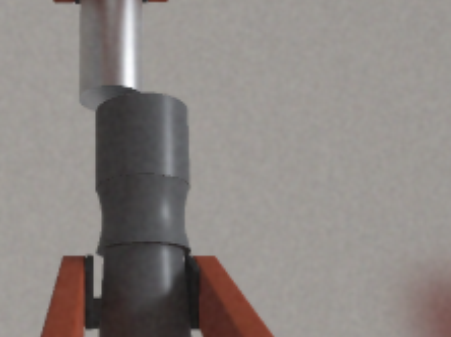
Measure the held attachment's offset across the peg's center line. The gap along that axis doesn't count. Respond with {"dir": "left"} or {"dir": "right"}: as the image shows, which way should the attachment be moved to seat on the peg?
{"dir": "left"}
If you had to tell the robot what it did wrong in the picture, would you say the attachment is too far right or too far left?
I'd say it's too far right.
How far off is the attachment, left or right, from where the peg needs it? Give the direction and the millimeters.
7.3 mm right
